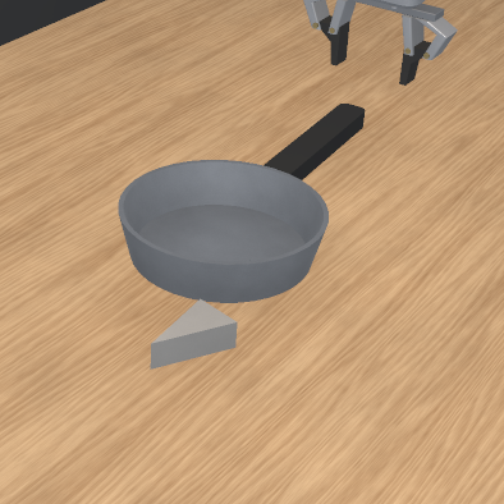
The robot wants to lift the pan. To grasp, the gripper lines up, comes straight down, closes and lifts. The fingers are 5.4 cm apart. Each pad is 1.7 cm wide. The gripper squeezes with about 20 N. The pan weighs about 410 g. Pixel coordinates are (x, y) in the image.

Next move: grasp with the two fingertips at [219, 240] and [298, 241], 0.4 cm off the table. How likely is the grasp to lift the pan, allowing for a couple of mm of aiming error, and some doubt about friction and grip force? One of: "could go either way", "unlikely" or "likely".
unlikely
